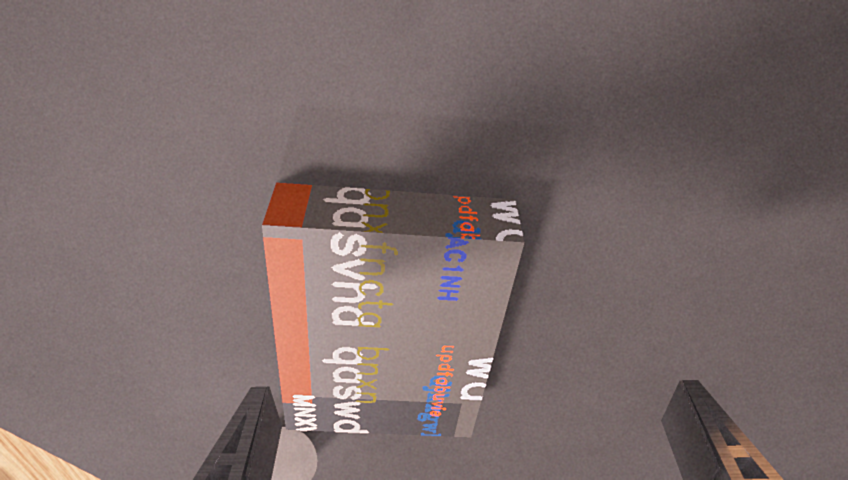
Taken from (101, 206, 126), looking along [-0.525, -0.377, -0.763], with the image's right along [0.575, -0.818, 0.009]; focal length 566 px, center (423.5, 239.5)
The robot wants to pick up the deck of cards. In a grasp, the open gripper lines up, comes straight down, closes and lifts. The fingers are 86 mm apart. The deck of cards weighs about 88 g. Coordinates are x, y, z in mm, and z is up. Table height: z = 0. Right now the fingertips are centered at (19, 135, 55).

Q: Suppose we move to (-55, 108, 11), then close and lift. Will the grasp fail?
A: No.

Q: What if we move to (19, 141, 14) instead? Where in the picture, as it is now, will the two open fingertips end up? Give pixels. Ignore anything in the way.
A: (286, 267) and (604, 262)

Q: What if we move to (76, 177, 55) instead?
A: (182, 116) and (803, 106)

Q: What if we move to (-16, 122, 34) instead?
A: (277, 415) and (575, 411)

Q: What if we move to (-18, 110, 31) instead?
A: (314, 424) and (599, 419)

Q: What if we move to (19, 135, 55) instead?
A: (275, 407) and (668, 401)

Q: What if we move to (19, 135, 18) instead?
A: (301, 286) and (620, 281)

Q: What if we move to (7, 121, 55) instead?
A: (308, 451) and (667, 445)
